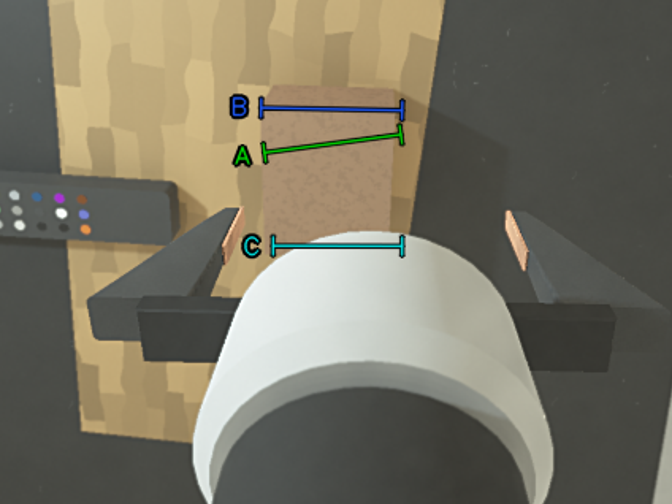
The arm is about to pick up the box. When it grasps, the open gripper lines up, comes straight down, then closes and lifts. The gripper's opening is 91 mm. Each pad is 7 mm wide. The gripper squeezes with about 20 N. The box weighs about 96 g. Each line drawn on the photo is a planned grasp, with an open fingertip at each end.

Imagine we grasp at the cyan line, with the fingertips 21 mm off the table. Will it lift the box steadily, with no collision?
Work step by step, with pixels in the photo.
Open fingertips: [273, 245] and [402, 246]
Way in: clear.
Between the pads: nothing. They close 3 mm to the side of it.
Answer: No.
